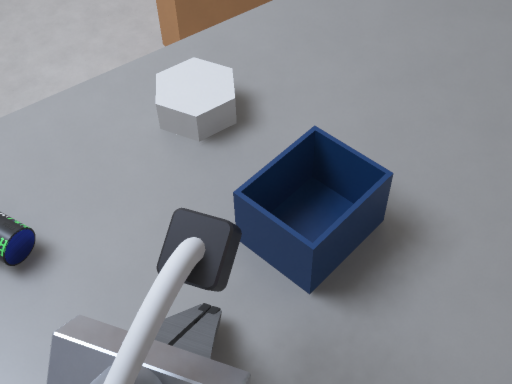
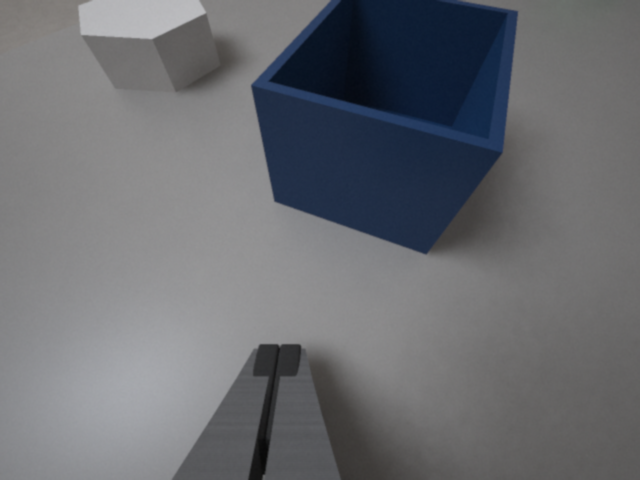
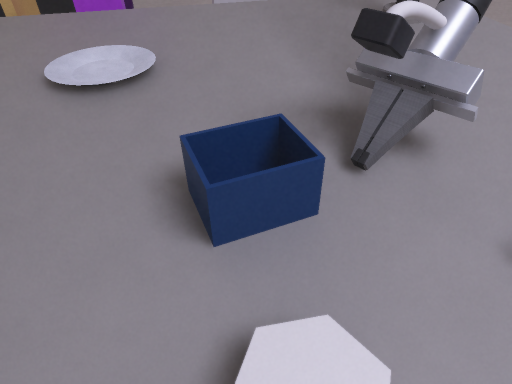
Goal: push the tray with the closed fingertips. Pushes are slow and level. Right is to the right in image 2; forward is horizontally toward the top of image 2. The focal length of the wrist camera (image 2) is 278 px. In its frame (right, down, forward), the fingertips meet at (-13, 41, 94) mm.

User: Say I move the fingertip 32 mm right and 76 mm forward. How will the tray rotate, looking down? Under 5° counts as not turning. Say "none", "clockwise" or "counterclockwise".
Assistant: none

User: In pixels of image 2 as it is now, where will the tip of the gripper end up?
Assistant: (358, 188)

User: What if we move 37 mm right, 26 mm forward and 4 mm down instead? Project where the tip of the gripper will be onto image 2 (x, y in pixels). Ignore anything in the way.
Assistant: (378, 291)

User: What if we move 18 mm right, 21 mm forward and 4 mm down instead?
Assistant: (331, 303)
